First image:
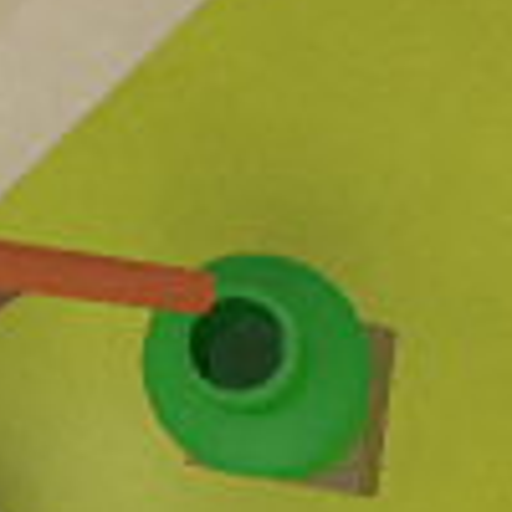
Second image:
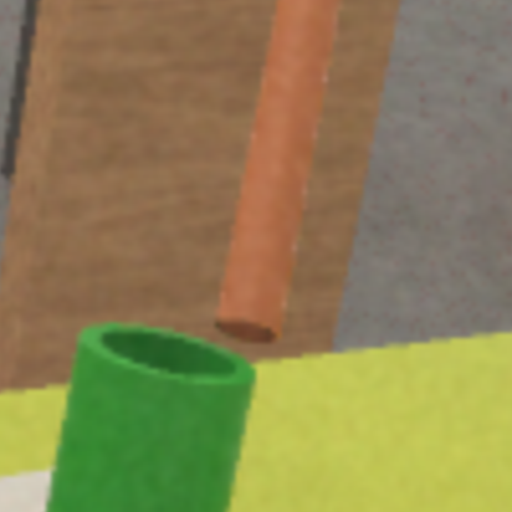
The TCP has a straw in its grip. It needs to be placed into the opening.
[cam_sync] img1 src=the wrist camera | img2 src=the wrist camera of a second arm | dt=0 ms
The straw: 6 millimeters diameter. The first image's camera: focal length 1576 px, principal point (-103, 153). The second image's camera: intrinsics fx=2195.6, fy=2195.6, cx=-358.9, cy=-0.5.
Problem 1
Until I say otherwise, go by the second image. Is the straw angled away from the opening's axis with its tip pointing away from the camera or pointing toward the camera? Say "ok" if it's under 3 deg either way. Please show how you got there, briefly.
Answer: If it were straight, the straw would be seen about 76° from end-on
It's seen about 109° from end-on
Its rear end leans 109 - 76 = 33° away from the camera, so its tip points toward the camera
Final answer: Toward
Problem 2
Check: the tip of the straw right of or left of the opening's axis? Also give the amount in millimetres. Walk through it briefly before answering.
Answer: Tip at (247, 331), opening at (167, 353)
Gap along the axis ≈ 2.5 mm
Pushed straight in, it lands at (242, 356)
Its miss has a component of 74.0 px right
Scale that way ≈ 11.02 px/mm
Offset = 74.0 / 11.02 = 6.7 mm
Final answer: Right, 6.7 mm
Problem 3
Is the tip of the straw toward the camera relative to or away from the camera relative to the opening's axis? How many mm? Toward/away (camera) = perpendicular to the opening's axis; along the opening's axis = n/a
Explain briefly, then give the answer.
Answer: Tip at (247, 331), opening at (167, 353)
Gap along the axis ≈ 2.5 mm
Pushed straight in, it lands at (242, 356)
Its miss has a component of 13.5 px away from the camera
Scale that way ≈ 2.77 px/mm
Offset = 13.5 / 2.77 = 4.9 mm
Final answer: Away, 4.9 mm
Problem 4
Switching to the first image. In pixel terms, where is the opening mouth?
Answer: (236, 344)
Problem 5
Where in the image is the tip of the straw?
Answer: (197, 292)
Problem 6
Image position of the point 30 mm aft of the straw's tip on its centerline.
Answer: (41, 270)
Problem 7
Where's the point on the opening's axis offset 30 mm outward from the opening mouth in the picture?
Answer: (216, 321)
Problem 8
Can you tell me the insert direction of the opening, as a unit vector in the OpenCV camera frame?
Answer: [0.28, 0.20, 0.94]
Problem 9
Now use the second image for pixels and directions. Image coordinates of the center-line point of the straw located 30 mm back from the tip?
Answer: (299, 52)
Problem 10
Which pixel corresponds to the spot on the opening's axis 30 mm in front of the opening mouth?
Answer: (230, 41)
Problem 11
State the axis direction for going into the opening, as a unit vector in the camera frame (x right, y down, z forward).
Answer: [-0.15, 0.98, 0.15]
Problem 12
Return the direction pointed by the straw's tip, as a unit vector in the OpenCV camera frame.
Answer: [-0.28, 0.87, -0.40]
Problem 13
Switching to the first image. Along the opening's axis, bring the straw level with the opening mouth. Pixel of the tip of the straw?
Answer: (199, 294)
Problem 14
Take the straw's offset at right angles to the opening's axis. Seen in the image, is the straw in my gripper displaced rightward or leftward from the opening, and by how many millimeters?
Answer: Leftward, 4.7 mm
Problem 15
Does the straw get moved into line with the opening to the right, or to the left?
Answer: right
